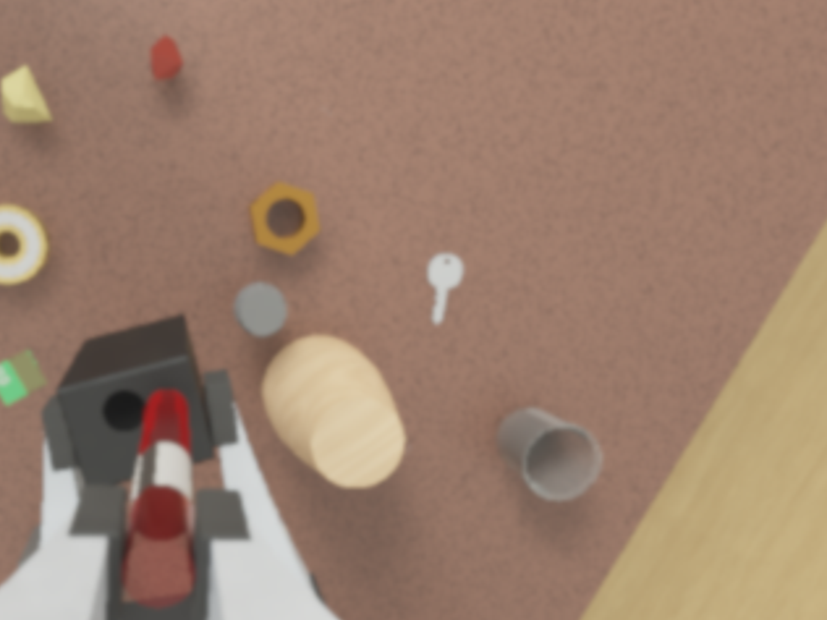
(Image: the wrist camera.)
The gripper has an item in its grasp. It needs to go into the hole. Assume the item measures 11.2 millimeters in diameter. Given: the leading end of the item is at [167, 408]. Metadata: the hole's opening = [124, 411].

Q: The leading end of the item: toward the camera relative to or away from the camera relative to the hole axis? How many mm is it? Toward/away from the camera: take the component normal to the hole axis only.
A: Toward, 2.6 mm
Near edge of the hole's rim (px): [127, 389]
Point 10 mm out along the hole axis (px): [122, 422]
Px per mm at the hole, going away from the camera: 3.6
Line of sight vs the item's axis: 16°
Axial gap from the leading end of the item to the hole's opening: 2.0 mm
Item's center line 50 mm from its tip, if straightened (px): [165, 479]
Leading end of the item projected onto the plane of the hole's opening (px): [167, 406]
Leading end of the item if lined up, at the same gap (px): [124, 413]
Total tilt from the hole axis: 0°
